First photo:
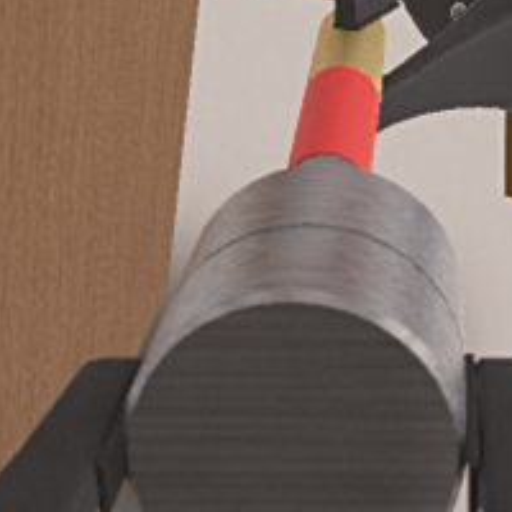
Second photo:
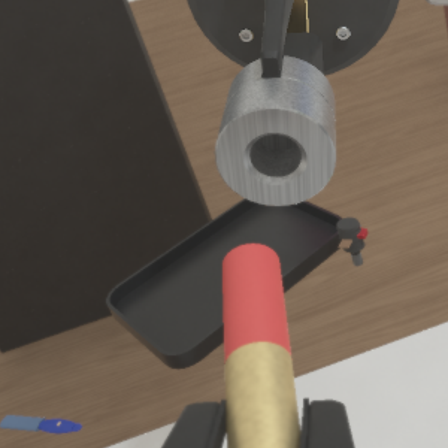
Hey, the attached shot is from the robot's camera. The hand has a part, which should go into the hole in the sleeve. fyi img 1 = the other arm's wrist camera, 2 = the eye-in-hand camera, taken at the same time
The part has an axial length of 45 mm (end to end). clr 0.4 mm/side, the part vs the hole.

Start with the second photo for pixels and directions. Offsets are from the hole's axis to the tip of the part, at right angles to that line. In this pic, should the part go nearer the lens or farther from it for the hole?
Nearer
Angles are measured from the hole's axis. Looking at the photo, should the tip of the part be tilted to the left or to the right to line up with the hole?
To the right.
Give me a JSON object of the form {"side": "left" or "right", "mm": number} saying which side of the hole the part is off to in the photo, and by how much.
{"side": "left", "mm": 2.2}
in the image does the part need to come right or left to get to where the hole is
right
